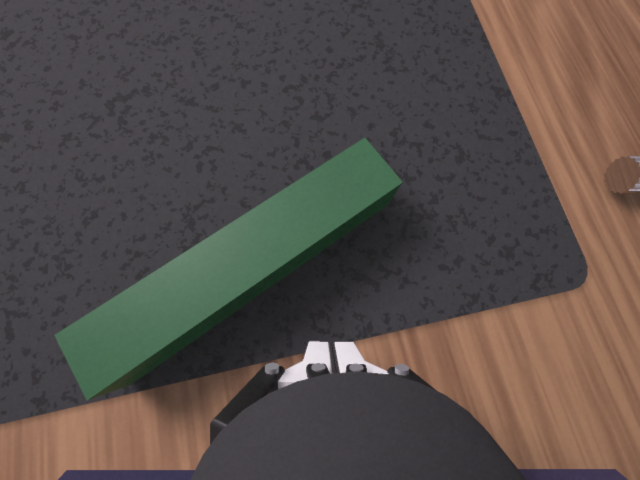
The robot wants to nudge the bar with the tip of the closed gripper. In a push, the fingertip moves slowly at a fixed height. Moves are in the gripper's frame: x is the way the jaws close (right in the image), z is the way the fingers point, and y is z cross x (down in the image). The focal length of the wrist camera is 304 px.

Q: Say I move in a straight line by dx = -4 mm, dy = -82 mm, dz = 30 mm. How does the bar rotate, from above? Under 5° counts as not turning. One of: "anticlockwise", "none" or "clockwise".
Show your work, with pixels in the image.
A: The push goes from (330, 367) to (322, 177).
In the image, it goes mostly up.
The center of mass is at (250, 258).
The push's line passes right of the center of mass.
Pushing up, right of the center of mass, turns it counterclockwise.
Answer: anticlockwise

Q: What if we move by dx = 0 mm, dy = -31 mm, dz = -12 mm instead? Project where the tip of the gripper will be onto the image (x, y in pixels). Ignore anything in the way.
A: (335, 304)

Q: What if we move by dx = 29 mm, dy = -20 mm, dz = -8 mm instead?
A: (408, 331)
